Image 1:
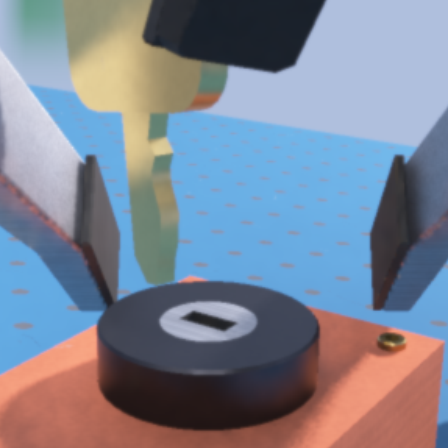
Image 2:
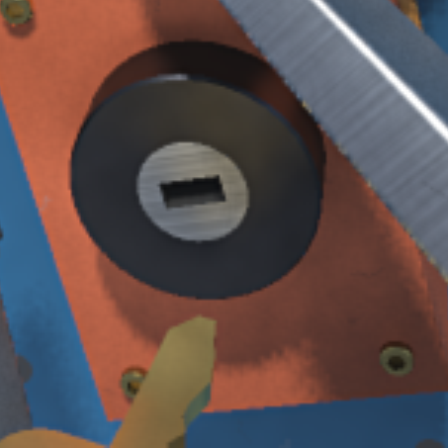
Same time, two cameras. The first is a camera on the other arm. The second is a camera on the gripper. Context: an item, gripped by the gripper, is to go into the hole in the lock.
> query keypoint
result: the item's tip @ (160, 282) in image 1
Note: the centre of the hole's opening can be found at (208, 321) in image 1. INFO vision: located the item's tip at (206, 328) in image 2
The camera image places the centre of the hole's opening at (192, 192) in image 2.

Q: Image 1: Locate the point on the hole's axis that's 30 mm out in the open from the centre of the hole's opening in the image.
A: (209, 83)
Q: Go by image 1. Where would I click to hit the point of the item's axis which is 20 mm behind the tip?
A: (146, 107)
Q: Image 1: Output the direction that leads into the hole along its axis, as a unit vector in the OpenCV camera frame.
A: [-0.02, 0.93, 0.35]
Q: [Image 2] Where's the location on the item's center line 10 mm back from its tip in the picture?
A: (174, 397)
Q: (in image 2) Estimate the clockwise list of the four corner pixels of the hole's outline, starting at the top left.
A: (158, 183), (219, 175), (226, 201), (166, 208)
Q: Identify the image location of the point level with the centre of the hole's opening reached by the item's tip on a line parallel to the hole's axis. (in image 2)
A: (218, 271)
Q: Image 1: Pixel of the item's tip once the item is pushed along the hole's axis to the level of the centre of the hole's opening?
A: (161, 350)
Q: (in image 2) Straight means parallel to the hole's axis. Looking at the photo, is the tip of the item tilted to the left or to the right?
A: To the right.
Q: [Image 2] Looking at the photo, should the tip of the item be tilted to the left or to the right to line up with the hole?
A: To the left.
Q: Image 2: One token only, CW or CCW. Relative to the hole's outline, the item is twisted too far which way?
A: CW
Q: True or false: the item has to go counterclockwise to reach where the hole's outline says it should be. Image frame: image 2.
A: True.
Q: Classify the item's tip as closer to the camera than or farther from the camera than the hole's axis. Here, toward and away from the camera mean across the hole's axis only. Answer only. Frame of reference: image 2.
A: Farther
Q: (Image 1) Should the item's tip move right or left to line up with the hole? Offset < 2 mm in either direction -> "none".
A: Right
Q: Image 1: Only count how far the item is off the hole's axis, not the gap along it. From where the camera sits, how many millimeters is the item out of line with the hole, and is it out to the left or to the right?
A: 5.7 mm, to the left
